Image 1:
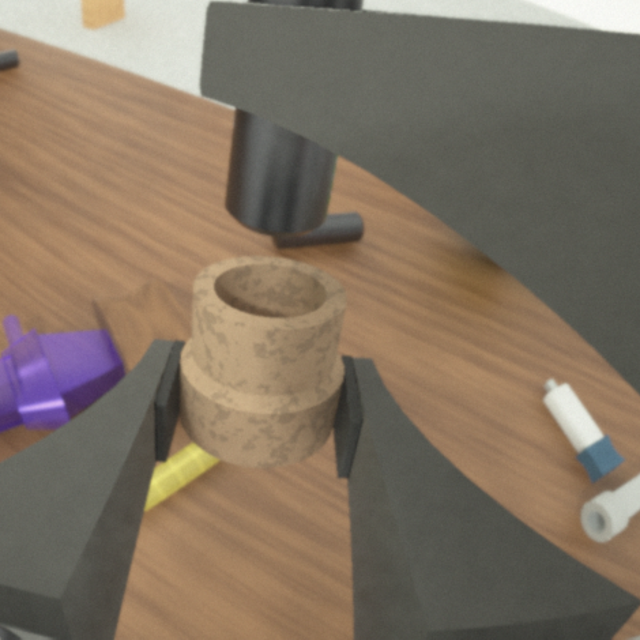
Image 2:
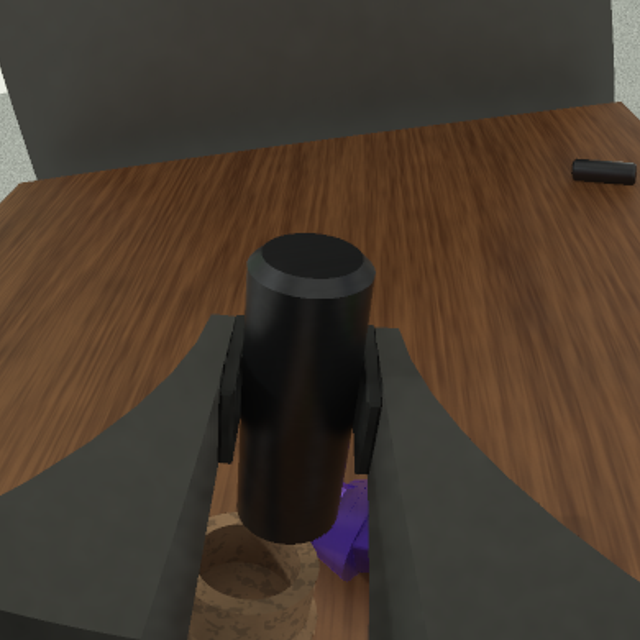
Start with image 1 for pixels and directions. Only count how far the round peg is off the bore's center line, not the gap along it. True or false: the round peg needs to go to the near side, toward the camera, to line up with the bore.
True
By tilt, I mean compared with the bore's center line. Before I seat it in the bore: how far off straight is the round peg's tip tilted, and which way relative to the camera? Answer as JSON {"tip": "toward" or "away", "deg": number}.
{"tip": "away", "deg": 4}
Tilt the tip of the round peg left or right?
Right
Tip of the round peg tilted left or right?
Left
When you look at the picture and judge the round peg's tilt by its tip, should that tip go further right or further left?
The tip should go further right.
